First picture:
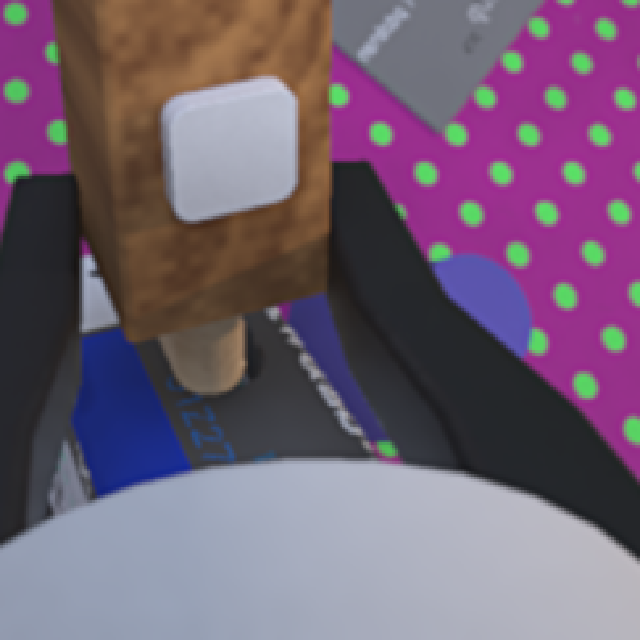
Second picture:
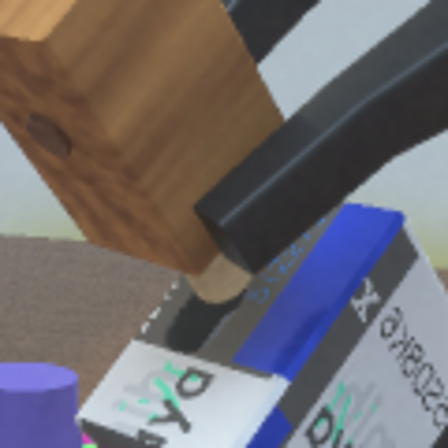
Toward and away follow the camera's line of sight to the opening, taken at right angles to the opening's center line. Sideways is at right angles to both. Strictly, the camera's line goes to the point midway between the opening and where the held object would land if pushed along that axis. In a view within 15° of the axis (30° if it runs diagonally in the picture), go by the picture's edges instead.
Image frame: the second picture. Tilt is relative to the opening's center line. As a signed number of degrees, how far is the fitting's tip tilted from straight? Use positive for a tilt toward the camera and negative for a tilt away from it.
-2.1°
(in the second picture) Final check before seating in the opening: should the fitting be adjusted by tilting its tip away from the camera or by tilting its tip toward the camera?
It should be adjusted by tilting its tip 2.1° toward the camera.
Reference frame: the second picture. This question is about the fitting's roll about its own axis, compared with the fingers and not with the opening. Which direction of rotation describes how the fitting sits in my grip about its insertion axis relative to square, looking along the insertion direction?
Counterclockwise
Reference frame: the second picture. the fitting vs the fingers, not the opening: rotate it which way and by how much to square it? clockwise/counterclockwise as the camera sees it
clockwise, 14.4°
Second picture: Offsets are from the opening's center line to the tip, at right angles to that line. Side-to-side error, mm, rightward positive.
9 mm
